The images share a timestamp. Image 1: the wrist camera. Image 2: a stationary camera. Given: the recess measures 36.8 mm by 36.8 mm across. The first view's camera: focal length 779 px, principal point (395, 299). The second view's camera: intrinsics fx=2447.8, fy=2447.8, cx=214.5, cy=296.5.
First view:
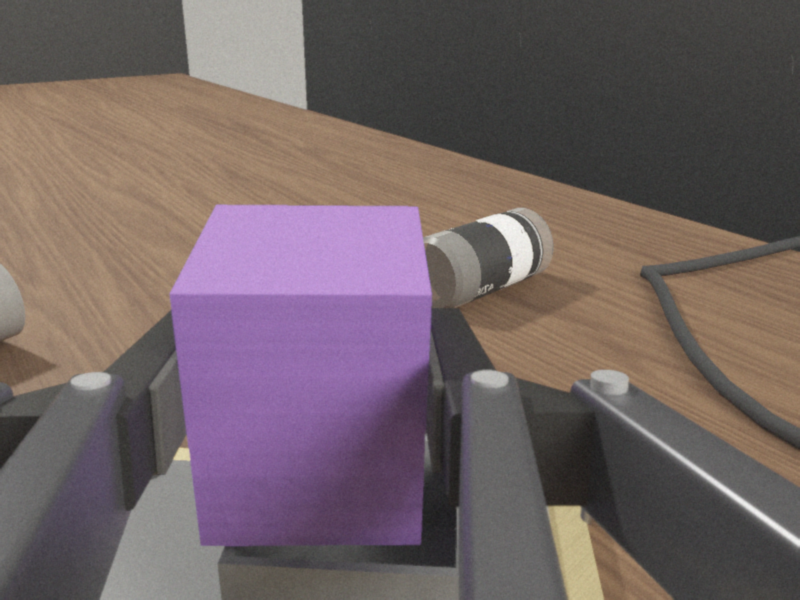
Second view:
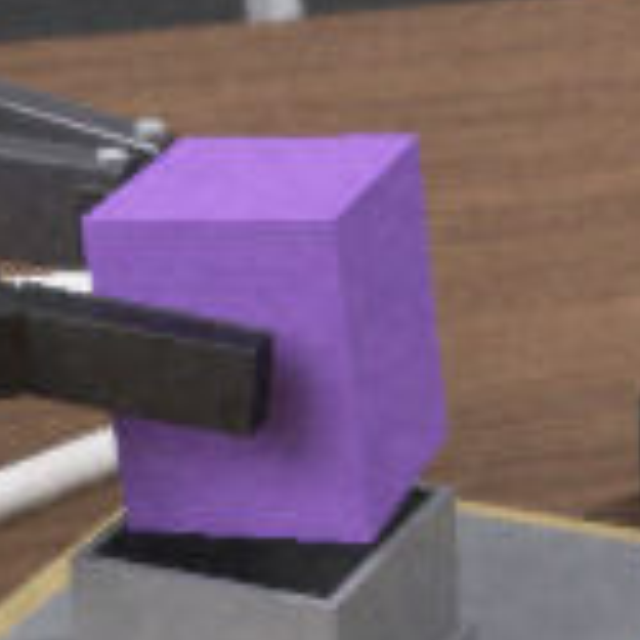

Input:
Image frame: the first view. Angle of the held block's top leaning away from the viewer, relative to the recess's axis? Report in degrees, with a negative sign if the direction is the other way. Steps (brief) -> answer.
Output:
Bottom at (317, 474)
30 mm back along its center line: (313, 332)
If it were straight, that would be at (310, 326)
The difference has a component of 5.3 px toward the viewer
At about 2.46 px/mm, that's 5.3 / 2.46 = 2.2 mm
Its top leans asin(2.2 / 30) = 4° that way, so its bottom points away from the viewer
Answer: -4

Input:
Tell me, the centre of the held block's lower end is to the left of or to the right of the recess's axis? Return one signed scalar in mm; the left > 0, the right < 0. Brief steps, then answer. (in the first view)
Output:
Bottom at (317, 474), recess at (357, 493)
Gap along the axis ≈ 3.2 mm
Pushed straight in, it lands at (318, 489)
Its miss has a component of 38.7 px to the left
Scale that way ≈ 5.41 px/mm
Offset = 38.7 / 5.41 = 7.2 mm
Answer: +7.2

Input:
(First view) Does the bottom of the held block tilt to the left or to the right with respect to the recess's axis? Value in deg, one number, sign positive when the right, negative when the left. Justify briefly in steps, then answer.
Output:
Bottom at (317, 474)
30 mm back along its center line: (313, 332)
If it were straight, that would be at (310, 326)
The difference has a component of 2.9 px to the right
At about 5.96 px/mm, that's 2.9 / 5.96 = 0.5 mm
Its top leans asin(0.5 / 30) = 1° that way, so its bottom points to the left
Answer: -1

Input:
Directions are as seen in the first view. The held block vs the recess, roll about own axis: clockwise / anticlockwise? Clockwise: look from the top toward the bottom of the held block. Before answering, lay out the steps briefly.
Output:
Across its bottom, its midline runs from (219, 475) to (415, 474)
Matched to the recess, that would run from (222, 468) to (415, 481)
So it's rolled about 6° anticlockwise
Answer: Anticlockwise

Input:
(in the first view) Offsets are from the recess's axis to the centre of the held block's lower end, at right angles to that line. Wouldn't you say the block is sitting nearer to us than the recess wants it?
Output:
No

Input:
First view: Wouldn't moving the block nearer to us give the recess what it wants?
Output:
Yes
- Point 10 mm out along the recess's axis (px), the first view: (356, 447)
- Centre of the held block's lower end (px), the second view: (291, 481)
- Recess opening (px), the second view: (266, 521)
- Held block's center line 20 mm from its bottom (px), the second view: (275, 352)
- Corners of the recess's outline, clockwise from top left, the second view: (87, 554), (212, 453), (437, 490), (327, 600)
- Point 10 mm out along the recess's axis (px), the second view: (262, 457)
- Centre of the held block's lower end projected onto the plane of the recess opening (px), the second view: (292, 501)

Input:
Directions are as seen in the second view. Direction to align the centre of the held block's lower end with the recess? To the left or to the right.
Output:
Left
